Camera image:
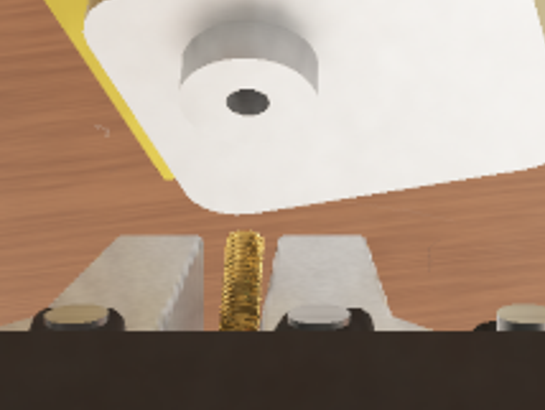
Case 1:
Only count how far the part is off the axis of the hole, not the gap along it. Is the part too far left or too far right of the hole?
right
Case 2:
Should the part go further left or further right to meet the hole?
left
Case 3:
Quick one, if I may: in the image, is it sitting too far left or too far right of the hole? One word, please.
right
